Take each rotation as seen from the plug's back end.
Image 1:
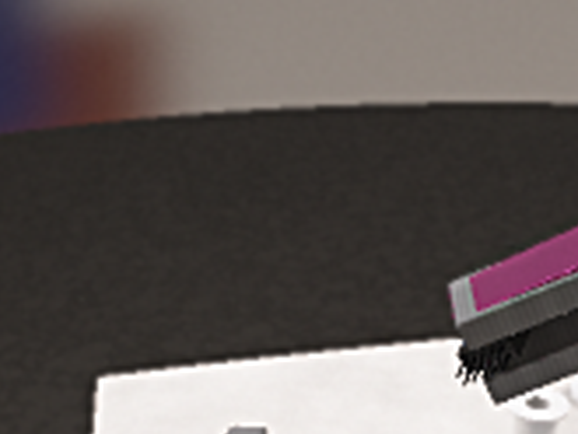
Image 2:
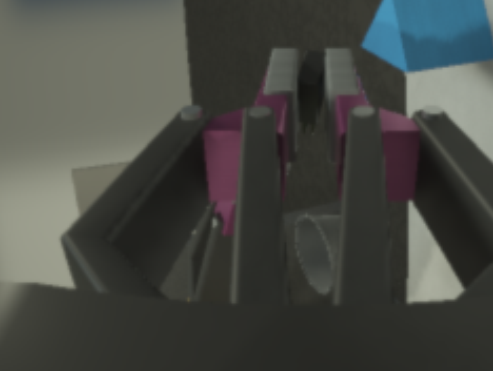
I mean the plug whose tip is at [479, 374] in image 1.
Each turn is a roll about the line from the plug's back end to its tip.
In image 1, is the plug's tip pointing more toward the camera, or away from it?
Toward

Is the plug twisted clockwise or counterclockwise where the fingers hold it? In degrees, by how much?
11 degrees clockwise
